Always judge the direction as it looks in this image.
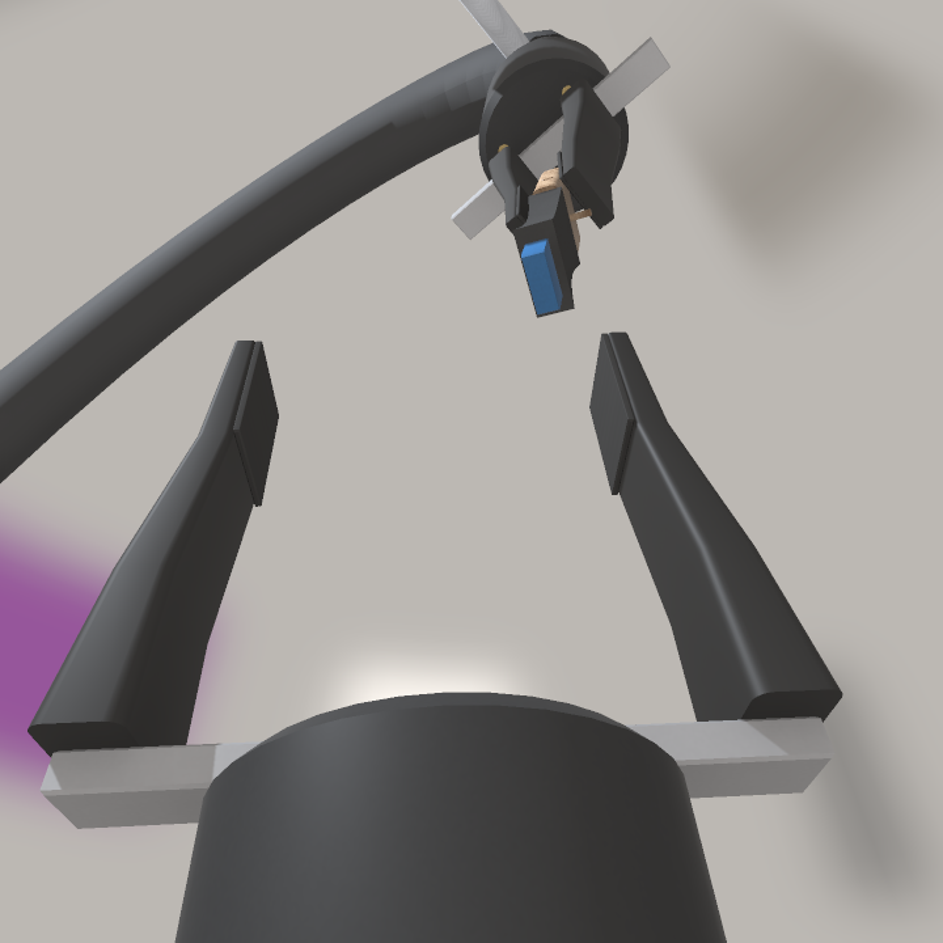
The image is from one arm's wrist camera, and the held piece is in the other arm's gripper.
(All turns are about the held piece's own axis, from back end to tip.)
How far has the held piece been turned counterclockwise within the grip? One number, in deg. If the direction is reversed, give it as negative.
-24
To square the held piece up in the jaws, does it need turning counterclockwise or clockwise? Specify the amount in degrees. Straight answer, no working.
24° counterclockwise
